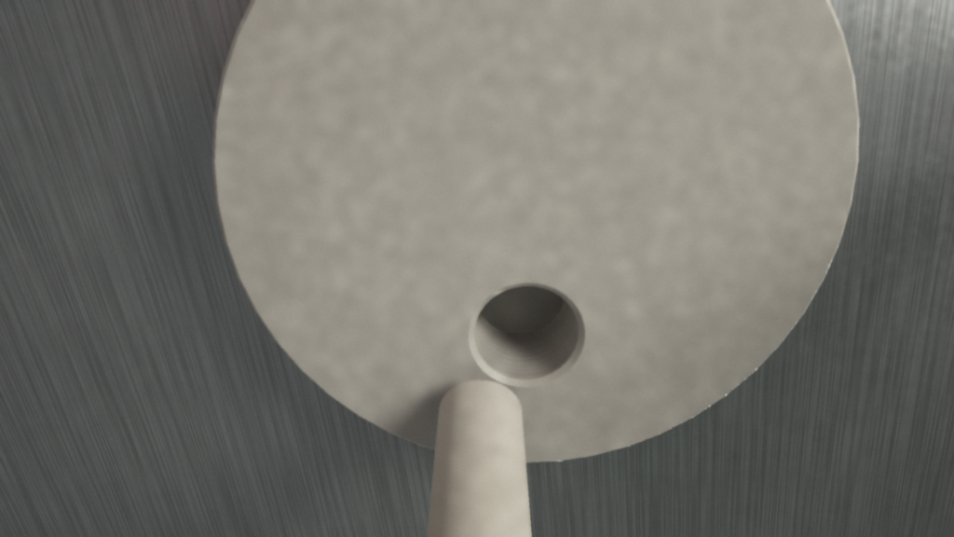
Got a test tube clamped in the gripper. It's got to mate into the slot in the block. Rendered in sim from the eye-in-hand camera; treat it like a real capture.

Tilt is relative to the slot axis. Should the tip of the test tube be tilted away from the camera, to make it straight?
Yes
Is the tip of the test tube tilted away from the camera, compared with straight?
No
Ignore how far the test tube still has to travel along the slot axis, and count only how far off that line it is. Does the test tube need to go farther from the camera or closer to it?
Closer to the camera, by 12 mm.
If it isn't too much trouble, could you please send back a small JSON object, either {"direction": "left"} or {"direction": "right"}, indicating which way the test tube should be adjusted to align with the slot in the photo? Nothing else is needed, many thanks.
{"direction": "right"}
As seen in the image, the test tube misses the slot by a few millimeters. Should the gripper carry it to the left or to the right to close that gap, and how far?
To the right, 9 mm
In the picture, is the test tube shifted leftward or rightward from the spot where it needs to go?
It's shifted leftward.
